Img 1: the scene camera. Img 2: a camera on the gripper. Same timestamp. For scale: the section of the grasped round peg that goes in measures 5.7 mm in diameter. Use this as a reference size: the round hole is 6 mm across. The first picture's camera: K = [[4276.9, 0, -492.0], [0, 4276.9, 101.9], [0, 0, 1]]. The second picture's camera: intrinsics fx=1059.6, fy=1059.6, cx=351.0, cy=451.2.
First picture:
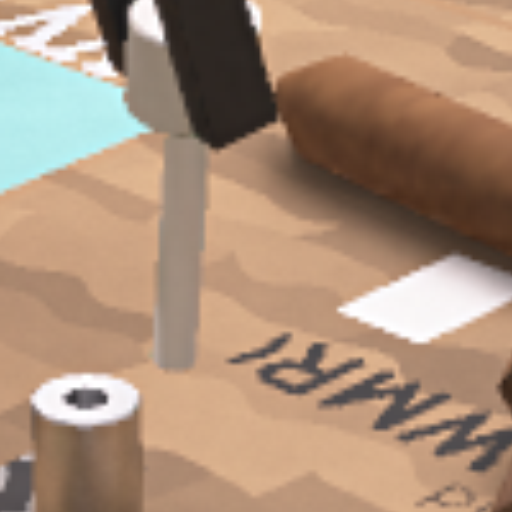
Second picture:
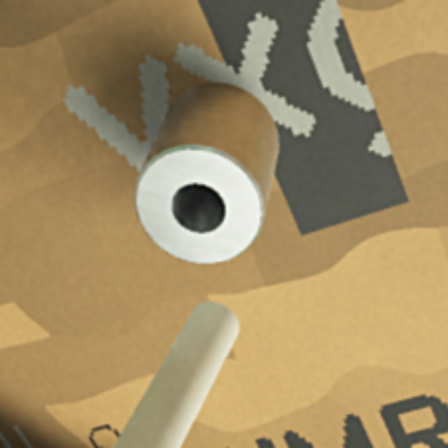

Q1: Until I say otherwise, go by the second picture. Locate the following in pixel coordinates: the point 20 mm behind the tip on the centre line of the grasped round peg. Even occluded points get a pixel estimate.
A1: (157, 427)
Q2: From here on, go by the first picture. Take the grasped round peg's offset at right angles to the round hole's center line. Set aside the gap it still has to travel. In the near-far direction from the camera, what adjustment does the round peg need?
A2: Move it nearer the camera.
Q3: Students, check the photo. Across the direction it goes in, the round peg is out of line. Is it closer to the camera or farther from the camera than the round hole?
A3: Farther
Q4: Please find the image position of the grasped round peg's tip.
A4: (174, 361)
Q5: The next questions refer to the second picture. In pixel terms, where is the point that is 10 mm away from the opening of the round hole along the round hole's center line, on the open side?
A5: (183, 254)
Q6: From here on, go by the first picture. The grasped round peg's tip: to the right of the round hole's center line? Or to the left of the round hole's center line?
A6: Right
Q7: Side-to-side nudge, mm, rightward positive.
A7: -11 mm
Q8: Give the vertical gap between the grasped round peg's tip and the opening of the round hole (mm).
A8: 2 mm
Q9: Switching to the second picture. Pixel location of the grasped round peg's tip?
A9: (216, 321)
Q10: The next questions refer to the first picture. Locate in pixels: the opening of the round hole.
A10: (85, 398)
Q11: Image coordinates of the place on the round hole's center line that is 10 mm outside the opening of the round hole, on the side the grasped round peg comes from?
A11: (83, 328)
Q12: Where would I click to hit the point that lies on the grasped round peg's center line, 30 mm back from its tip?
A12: (185, 166)
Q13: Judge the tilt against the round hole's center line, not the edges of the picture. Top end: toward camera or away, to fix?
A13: away
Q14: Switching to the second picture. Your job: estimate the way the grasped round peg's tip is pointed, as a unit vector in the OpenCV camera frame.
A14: [0.19, -0.63, 0.75]
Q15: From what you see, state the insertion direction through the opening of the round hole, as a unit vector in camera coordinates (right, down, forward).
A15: [0.04, -0.64, 0.77]
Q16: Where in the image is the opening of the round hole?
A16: (198, 208)
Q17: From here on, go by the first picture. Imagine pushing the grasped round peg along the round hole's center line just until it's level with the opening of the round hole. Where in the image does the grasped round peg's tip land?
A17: (174, 374)
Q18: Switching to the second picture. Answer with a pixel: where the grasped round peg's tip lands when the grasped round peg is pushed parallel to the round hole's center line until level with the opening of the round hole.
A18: (218, 311)
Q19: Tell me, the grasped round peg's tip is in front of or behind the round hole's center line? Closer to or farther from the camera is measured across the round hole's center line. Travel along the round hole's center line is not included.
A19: Behind
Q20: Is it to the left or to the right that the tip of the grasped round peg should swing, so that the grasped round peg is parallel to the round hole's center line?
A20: Left
